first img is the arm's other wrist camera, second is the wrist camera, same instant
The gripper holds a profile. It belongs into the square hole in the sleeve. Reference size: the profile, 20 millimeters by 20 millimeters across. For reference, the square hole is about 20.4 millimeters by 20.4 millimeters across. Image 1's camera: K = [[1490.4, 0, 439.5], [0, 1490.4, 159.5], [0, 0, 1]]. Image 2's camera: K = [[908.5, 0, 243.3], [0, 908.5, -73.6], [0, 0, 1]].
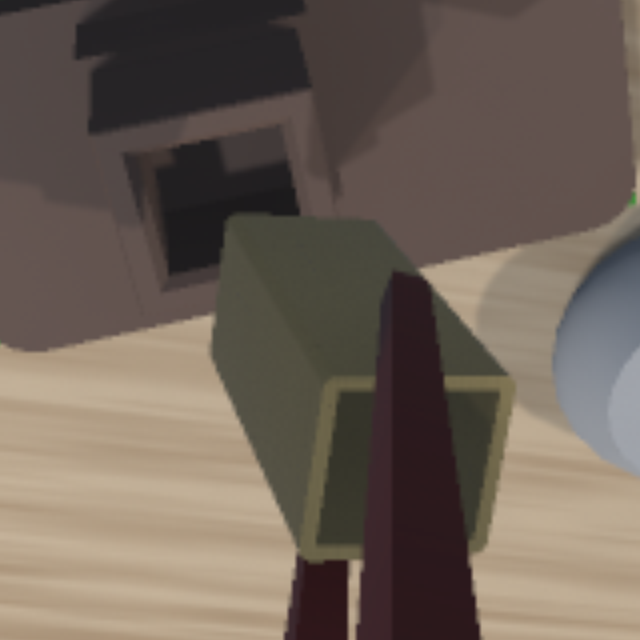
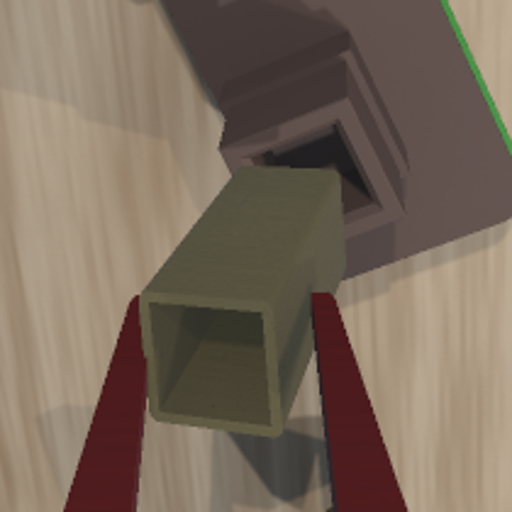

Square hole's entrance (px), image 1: (224, 206)
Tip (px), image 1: (295, 291)
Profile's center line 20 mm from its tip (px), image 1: (337, 356)
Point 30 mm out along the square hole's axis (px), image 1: (239, 327)
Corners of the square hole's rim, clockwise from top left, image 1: (135, 160), (282, 129), (308, 251), (169, 281)
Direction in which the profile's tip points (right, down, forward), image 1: [-0.33, -0.30, 0.90]
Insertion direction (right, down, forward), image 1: [-0.18, -0.47, 0.86]
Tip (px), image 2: (291, 218)
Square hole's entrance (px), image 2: (312, 184)
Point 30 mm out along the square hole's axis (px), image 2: (308, 266)
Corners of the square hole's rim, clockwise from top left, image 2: (249, 161), (335, 127), (374, 206), (289, 238)
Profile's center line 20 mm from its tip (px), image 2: (261, 270)
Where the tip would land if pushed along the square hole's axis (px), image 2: (295, 154)
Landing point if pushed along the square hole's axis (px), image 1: (277, 193)
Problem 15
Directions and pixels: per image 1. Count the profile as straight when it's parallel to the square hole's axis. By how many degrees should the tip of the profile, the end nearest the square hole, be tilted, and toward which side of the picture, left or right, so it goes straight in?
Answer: 9° to the right
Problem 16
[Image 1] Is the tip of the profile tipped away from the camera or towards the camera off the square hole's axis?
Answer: Away
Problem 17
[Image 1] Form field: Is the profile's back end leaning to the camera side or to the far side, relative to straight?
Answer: The back end leans 9° to the camera side.
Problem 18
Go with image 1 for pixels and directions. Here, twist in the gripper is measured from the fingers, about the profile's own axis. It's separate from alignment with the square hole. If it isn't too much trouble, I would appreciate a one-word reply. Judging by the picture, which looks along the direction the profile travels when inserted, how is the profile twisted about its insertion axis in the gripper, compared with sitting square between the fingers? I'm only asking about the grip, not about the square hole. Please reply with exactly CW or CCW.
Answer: CCW
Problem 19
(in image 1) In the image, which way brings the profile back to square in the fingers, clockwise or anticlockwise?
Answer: clockwise
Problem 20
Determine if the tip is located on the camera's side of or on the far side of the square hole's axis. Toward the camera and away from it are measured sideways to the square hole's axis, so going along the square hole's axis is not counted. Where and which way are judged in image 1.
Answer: Camera's side
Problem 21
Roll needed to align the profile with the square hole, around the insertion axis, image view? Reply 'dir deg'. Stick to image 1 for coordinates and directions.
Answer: ccw 20
